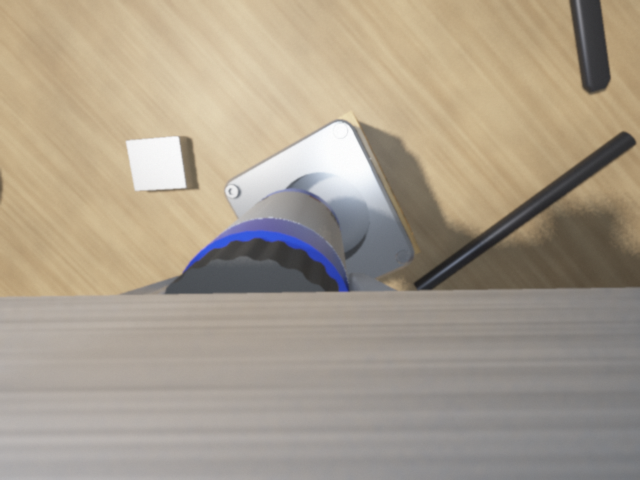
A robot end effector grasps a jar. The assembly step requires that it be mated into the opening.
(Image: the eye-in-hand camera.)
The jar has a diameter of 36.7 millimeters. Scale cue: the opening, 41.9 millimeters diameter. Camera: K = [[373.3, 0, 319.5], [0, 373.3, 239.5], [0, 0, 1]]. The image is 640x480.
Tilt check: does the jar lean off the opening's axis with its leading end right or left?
Left
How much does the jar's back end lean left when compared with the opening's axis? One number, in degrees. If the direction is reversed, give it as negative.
-7
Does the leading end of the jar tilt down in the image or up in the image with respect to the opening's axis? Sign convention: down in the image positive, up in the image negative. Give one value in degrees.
-1
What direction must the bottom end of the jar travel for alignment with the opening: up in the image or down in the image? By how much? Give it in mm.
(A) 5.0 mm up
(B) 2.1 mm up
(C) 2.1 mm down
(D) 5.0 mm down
B
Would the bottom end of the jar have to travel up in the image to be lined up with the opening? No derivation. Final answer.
Yes
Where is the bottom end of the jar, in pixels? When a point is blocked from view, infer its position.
(293, 235)
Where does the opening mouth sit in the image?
(321, 220)
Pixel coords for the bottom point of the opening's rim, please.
(321, 265)
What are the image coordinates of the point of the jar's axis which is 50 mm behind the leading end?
(276, 281)
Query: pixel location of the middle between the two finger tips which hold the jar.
(271, 285)
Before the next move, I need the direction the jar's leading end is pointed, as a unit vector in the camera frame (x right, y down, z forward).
[0.02, -0.25, 0.97]
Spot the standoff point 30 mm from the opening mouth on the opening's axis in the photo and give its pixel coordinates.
(309, 235)
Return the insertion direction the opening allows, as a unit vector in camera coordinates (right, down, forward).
[0.15, -0.23, 0.96]
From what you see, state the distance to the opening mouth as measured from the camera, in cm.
16.4 cm
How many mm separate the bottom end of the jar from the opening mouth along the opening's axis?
Hard to tell when looking along the axis: roughly 12 to 29 mm. A look from the side would help.
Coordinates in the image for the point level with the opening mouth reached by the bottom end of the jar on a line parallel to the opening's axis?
(303, 224)
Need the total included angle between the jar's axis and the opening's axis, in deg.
7°
